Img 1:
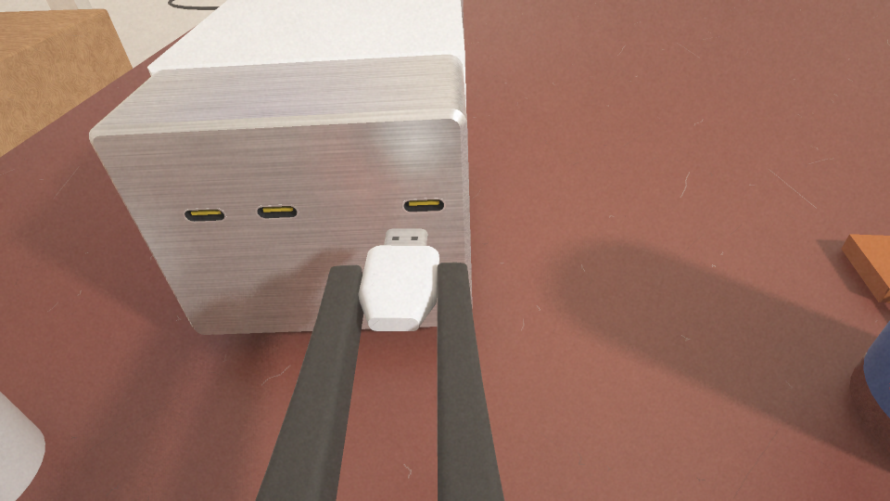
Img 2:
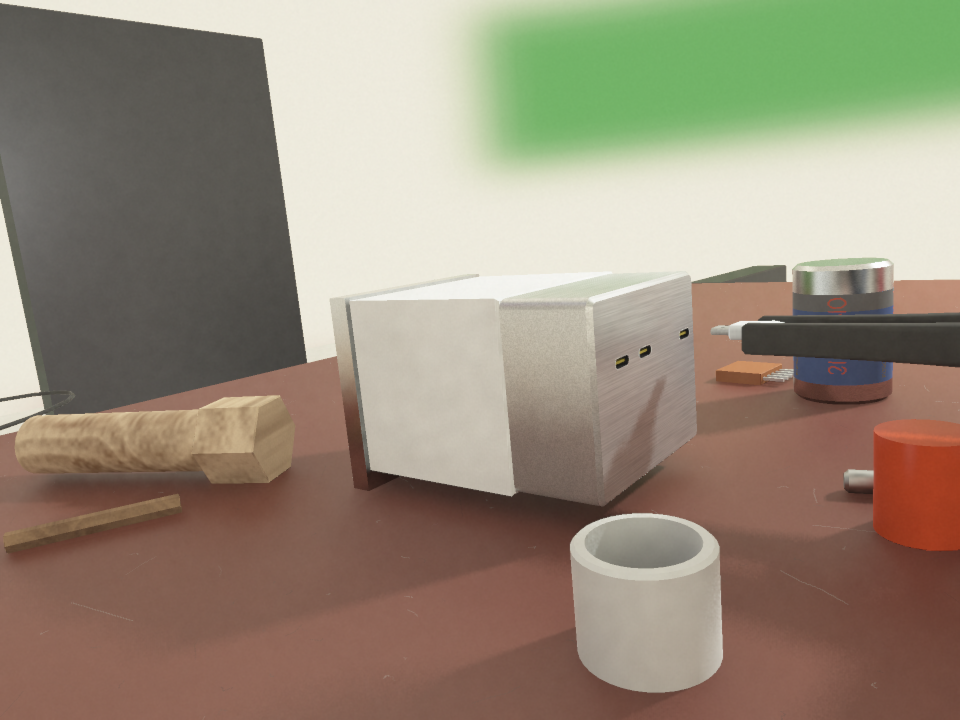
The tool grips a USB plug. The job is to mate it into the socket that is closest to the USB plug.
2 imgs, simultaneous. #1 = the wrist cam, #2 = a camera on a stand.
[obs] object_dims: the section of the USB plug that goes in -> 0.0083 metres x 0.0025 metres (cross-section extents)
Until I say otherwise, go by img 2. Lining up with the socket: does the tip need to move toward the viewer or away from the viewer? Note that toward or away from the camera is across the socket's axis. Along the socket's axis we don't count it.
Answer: away
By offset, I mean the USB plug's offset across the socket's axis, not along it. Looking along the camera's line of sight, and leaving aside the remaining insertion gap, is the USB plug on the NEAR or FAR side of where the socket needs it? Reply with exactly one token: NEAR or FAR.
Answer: NEAR
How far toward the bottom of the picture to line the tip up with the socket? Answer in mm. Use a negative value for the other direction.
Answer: 1.4
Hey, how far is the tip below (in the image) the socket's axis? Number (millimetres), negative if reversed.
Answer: -1.4
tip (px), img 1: (407, 233)
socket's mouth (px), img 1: (424, 205)
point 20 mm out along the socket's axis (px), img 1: (420, 266)
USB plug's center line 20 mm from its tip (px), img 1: (396, 304)
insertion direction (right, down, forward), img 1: [0.00, -0.64, 0.77]
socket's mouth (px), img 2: (684, 333)
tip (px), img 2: (714, 330)
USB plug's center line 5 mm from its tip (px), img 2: (729, 330)
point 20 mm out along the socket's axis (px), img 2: (741, 334)
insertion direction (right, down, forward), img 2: [-0.79, -0.04, 0.61]
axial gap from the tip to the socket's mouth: 12.1 mm
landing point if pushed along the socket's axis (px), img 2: (680, 329)
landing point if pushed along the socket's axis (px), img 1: (410, 198)
